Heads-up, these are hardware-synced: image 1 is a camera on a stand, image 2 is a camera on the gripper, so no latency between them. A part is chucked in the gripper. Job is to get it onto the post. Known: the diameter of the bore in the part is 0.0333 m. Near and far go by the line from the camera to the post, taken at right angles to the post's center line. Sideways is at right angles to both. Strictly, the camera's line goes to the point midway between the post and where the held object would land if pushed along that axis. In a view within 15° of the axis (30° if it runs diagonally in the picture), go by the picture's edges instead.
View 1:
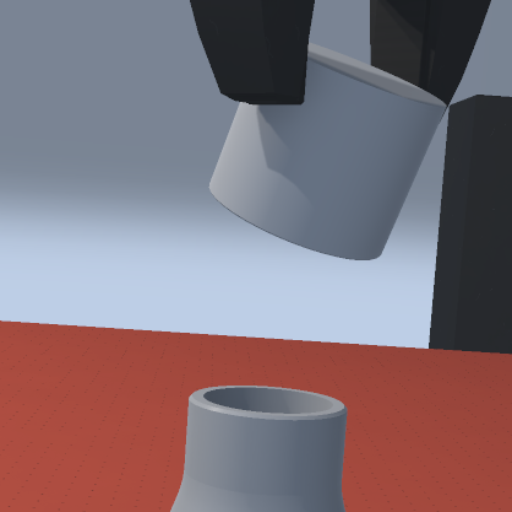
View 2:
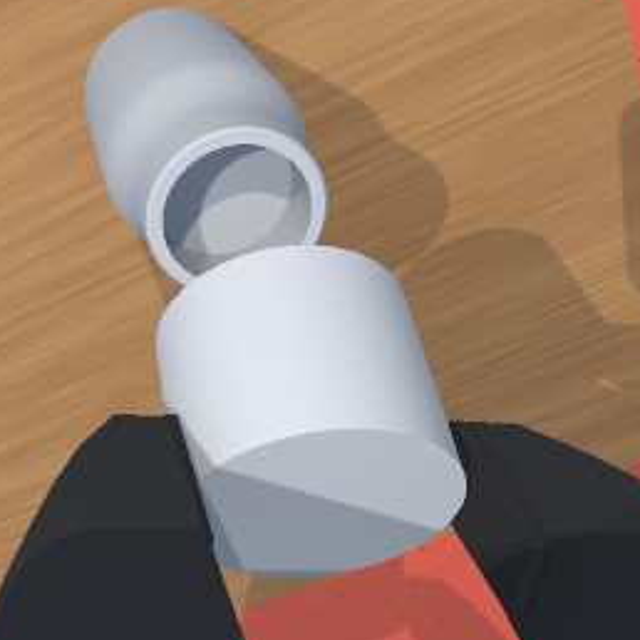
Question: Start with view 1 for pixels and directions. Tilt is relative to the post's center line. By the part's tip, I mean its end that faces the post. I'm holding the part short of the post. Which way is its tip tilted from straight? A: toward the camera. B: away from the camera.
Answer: B
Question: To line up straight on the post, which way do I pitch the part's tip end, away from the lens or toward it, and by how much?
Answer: Toward the lens, 13.7°
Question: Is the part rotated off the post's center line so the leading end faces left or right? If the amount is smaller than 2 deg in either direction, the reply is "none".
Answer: Left
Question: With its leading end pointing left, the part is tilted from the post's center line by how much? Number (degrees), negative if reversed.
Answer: 17.4
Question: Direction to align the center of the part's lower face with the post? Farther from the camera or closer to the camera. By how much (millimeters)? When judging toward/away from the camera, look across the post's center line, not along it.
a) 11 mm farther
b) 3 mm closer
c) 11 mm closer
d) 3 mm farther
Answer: d
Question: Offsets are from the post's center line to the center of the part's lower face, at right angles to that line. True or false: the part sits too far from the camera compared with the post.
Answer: False
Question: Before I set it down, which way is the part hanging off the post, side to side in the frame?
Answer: Right
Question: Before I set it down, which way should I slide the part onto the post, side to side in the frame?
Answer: Left
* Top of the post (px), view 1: [268, 399]
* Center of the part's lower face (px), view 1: [295, 218]
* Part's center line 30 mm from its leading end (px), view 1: [354, 73]
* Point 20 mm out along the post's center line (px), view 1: [275, 301]
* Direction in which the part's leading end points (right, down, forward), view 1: [-0.35, 0.88, 0.32]
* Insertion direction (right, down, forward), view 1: [-0.07, 0.99, 0.09]
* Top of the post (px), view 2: [236, 216]
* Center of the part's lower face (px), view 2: [278, 331]
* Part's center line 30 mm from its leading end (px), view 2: [317, 504]
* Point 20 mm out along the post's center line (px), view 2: [262, 261]
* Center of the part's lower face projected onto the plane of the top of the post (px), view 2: [229, 238]
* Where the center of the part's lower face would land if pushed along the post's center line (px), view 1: [281, 403]
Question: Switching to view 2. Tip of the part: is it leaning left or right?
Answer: Right.
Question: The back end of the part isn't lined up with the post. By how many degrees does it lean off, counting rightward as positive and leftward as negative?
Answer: -11.4°
